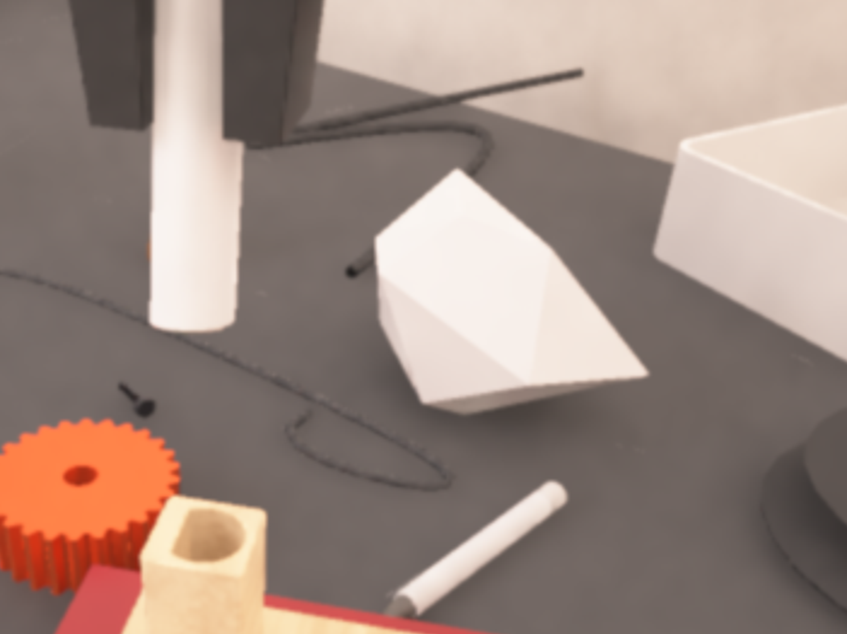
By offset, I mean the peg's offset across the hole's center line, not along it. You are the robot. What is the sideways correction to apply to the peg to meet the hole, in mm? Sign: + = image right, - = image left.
+2 mm
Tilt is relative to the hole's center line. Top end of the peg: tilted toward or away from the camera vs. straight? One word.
away
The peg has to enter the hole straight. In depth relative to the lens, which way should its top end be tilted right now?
Toward the lens
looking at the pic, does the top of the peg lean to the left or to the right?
right
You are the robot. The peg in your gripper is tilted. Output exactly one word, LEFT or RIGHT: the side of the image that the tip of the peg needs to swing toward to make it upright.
RIGHT
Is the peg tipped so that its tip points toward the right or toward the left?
Its tip points toward the left.
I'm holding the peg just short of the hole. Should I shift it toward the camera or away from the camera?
I should shift it away from the camera.
